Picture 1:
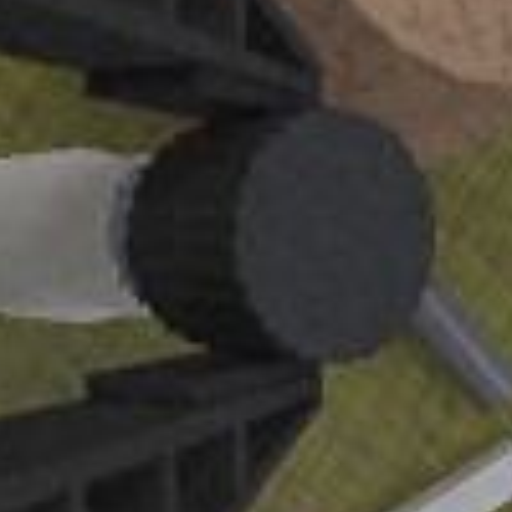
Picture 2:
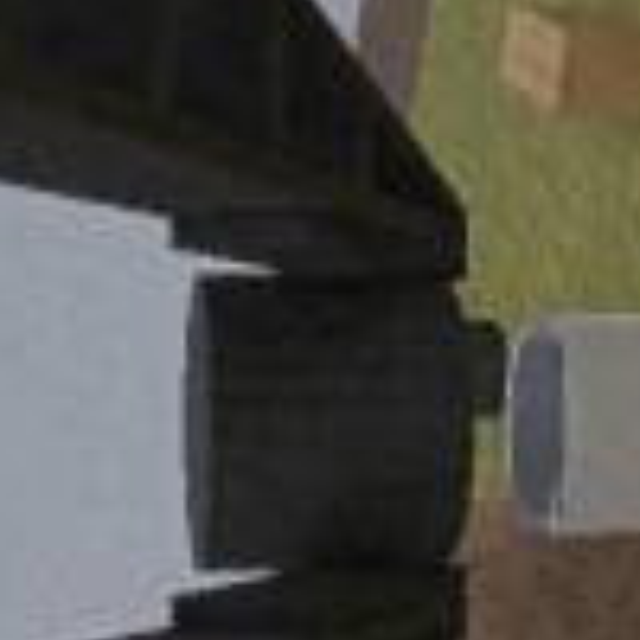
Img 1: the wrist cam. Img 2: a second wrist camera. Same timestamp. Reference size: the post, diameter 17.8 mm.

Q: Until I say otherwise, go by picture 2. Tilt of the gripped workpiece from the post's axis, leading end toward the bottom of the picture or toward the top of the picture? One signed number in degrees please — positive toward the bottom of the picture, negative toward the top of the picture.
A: 0

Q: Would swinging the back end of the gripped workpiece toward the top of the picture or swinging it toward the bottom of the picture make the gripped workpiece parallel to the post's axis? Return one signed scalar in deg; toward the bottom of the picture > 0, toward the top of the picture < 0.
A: 0
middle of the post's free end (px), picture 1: (181, 235)
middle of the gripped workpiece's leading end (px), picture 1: (223, 235)
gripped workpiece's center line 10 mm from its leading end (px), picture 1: (281, 235)
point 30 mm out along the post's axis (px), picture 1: (360, 234)
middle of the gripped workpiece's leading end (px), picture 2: (438, 422)
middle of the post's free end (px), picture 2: (534, 423)
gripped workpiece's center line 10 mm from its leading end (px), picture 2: (313, 422)
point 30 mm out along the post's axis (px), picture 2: (156, 424)
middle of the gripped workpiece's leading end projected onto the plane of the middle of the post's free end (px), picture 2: (533, 422)
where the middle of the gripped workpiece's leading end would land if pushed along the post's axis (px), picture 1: (183, 236)
